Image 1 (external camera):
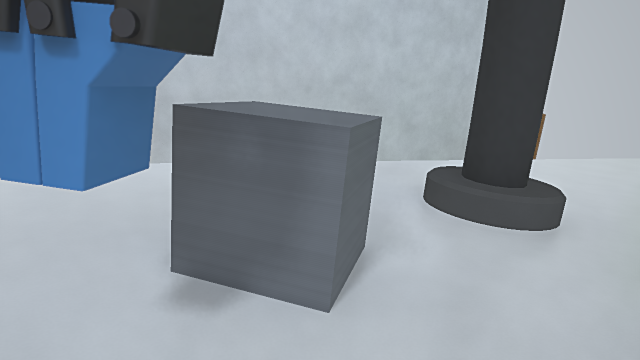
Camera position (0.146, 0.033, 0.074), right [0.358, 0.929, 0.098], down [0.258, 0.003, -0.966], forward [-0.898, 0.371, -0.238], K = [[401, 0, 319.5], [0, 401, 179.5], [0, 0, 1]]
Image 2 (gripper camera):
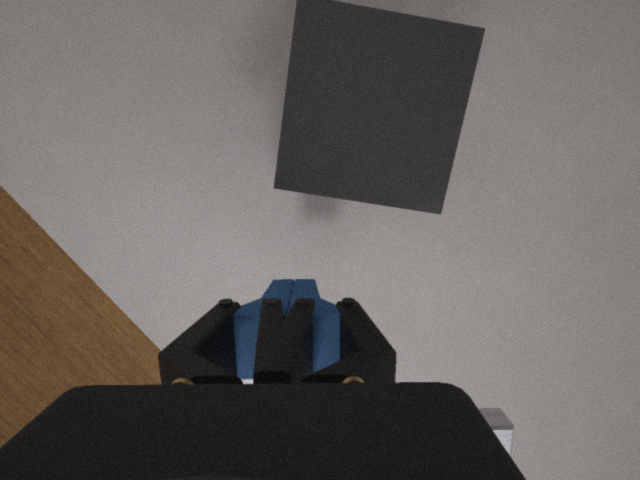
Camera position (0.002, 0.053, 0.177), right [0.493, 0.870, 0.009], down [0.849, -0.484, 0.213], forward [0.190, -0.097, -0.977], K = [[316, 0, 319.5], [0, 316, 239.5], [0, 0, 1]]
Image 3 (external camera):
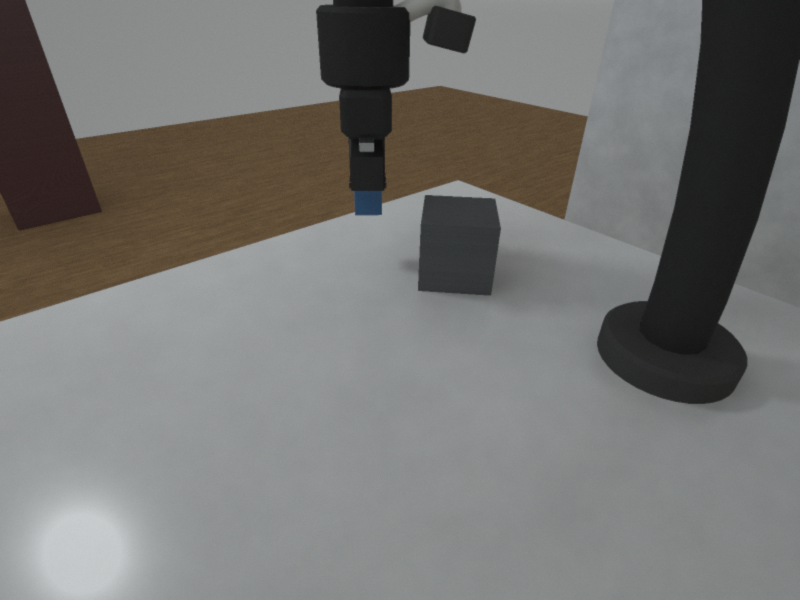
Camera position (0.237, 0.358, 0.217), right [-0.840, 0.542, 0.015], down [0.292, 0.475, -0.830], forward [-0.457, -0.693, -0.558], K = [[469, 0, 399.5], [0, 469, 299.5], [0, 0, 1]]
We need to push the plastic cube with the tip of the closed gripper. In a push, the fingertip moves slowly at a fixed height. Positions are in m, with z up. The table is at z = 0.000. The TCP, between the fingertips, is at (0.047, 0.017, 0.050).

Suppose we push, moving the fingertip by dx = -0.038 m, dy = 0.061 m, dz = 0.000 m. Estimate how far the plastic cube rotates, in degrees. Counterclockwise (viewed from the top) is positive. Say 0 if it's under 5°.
9

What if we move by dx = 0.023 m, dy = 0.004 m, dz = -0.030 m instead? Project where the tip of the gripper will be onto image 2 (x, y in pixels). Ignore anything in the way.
(327, 313)

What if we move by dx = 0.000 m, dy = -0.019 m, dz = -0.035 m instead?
(269, 294)
